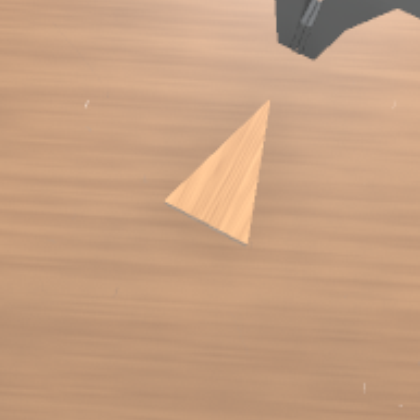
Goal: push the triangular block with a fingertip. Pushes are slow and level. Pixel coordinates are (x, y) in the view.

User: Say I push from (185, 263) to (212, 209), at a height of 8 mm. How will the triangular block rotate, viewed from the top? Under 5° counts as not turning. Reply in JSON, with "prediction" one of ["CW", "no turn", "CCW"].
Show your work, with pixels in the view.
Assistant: In the view, it goes mostly up.
The center of mass is at (227, 182).
The push's line passes through the center of mass.
Pushing up, through the center of mass, slides it with almost no turn.
Answer: {"prediction": "no turn"}
